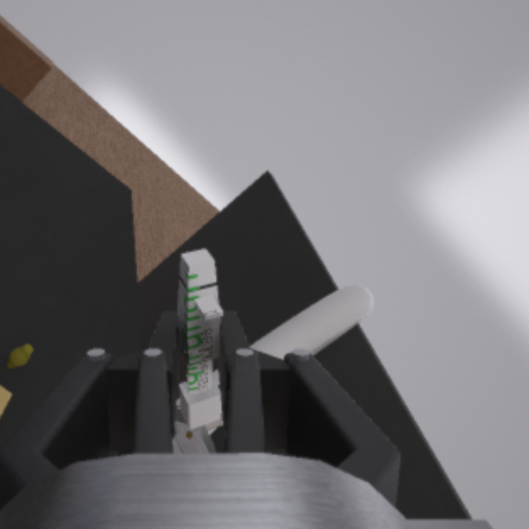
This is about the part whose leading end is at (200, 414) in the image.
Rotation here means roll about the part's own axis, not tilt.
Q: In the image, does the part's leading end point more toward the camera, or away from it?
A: Away
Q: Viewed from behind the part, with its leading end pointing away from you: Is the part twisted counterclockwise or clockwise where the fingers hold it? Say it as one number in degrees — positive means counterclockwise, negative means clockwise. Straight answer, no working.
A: 22
